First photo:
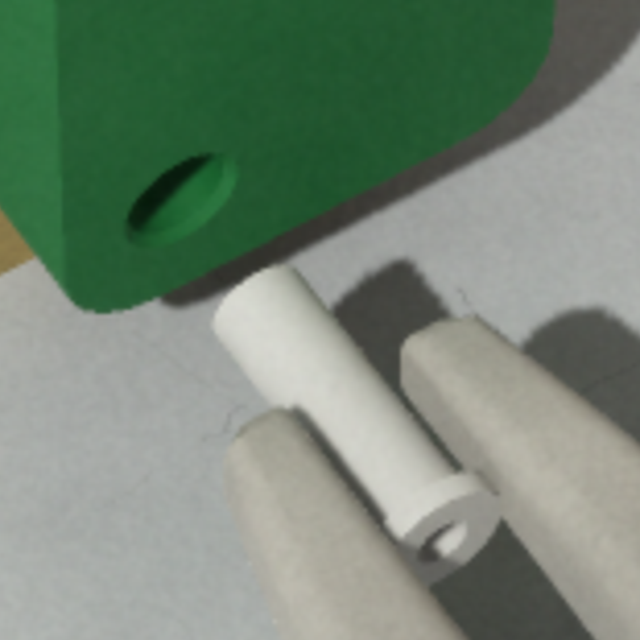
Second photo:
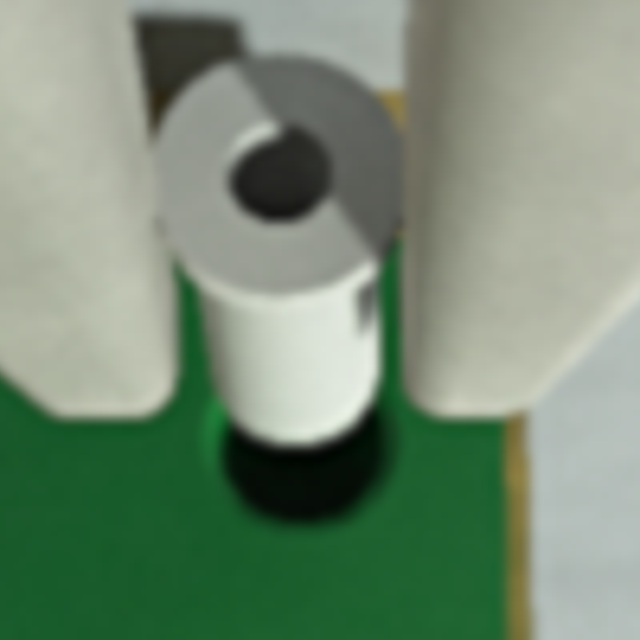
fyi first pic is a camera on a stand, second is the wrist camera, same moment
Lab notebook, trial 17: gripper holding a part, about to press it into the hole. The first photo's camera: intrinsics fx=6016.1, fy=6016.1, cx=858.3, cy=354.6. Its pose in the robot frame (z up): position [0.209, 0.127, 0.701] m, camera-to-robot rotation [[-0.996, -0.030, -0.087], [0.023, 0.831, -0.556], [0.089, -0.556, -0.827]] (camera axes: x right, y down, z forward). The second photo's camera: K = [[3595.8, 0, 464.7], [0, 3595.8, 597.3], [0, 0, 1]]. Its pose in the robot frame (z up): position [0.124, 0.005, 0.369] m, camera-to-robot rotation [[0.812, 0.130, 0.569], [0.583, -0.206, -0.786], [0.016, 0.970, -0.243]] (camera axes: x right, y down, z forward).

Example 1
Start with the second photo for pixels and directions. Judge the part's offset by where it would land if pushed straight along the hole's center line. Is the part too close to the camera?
No.
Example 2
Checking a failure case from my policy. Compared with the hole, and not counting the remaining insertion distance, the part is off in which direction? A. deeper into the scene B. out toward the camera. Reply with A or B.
A
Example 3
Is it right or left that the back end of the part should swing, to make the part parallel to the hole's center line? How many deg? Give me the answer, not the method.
0°
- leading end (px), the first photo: [257, 302]
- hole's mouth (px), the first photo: [181, 200]
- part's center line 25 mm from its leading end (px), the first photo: [435, 533]
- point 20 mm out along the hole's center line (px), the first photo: [321, 381]
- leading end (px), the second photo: [294, 363]
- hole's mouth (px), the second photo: [300, 440]
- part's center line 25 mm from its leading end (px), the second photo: [280, 181]
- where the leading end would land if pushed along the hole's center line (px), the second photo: [299, 427]
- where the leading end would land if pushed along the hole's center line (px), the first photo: [182, 205]
